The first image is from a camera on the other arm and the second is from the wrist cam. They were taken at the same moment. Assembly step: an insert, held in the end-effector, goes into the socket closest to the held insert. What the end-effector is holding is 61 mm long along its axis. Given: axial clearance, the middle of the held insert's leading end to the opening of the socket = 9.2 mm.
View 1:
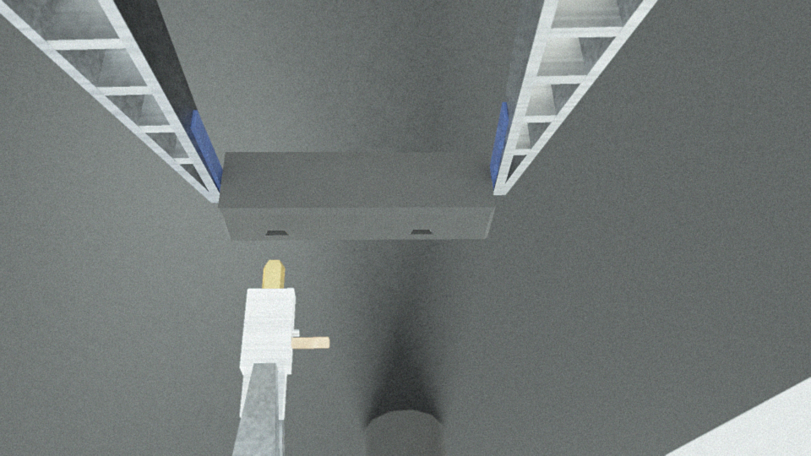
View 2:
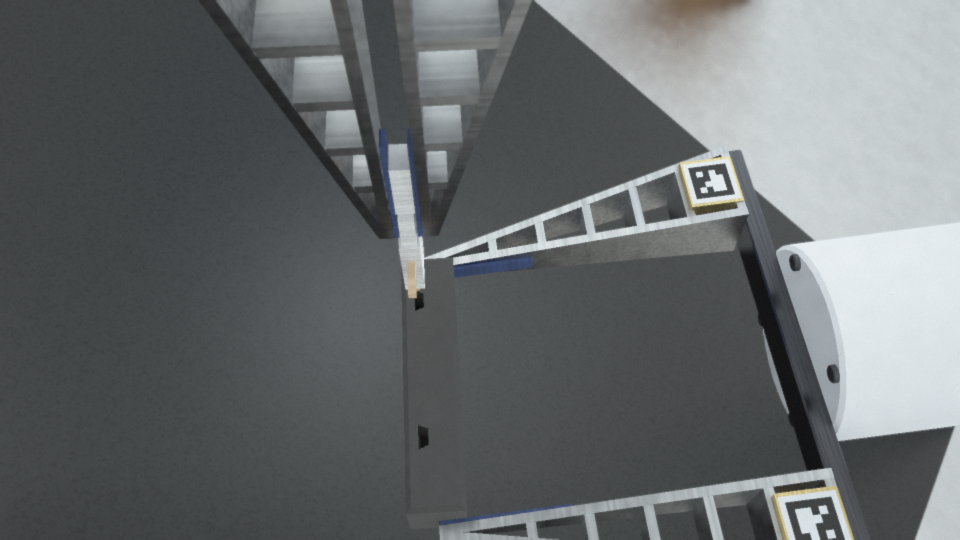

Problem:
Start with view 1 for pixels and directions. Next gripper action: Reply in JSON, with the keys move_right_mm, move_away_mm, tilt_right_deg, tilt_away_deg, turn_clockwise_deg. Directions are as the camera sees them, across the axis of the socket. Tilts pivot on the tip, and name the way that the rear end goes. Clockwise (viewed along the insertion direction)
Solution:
{"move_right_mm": 0.0, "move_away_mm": 0.0, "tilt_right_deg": 0, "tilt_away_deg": 0, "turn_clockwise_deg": 0}
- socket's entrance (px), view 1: [276, 233]
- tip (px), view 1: [274, 261]
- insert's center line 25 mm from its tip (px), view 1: [267, 345]
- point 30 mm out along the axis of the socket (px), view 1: [269, 330]
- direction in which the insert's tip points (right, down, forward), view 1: [-0.04, -0.84, 0.54]
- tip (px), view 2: [417, 285]
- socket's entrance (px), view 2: [419, 300]
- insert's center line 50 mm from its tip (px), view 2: [403, 186]
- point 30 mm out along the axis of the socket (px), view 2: [411, 249]
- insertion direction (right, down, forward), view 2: [-0.01, 0.48, 0.88]
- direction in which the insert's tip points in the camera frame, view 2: [-0.01, 0.48, 0.88]
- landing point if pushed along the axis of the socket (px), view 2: [419, 300]
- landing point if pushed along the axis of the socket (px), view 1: [276, 233]
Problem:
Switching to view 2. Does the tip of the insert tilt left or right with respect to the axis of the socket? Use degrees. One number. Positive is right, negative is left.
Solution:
0
